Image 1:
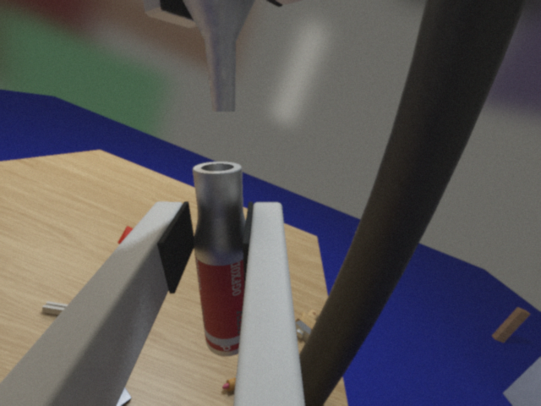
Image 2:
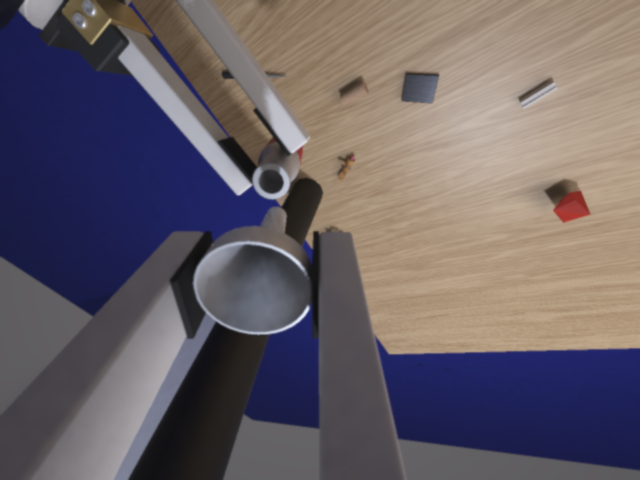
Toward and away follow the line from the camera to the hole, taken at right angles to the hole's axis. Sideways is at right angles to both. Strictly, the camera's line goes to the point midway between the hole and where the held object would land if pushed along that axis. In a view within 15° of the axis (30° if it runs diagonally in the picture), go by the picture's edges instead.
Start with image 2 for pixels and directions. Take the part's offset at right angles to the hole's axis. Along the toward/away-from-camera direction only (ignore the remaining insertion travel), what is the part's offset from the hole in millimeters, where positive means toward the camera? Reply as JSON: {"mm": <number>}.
{"mm": -8}
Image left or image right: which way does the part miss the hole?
Image right
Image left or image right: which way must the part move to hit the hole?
Image left
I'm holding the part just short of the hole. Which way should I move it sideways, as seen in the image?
Left.
